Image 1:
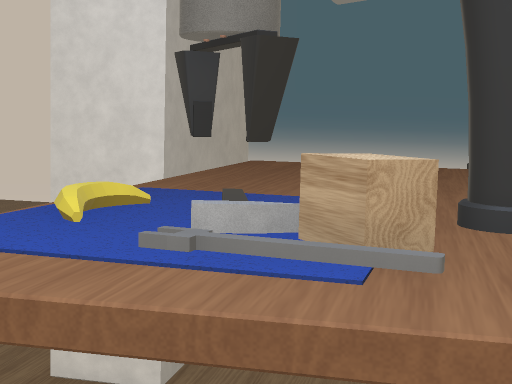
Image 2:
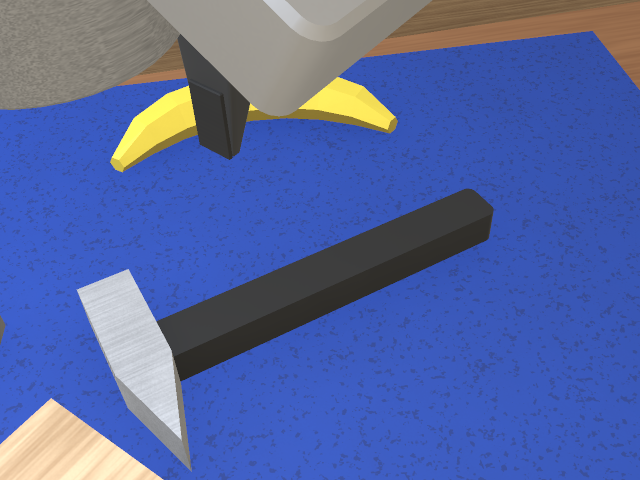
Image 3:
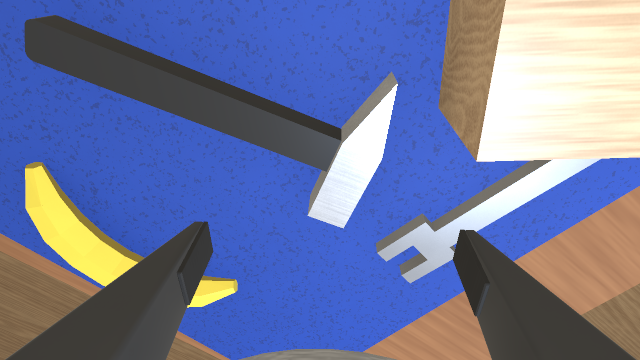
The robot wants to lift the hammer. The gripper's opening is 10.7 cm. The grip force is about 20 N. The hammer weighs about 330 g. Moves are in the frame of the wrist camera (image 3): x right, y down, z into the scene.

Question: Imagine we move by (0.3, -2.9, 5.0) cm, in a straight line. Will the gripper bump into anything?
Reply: No.

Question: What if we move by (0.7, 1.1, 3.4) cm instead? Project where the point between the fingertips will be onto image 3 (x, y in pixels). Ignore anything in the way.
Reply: (342, 250)

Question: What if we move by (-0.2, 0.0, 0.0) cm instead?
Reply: (327, 240)

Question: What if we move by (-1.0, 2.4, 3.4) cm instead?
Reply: (311, 274)

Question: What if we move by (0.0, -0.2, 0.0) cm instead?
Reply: (331, 236)

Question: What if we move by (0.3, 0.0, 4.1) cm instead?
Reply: (334, 228)

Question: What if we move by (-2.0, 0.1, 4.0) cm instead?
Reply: (292, 229)
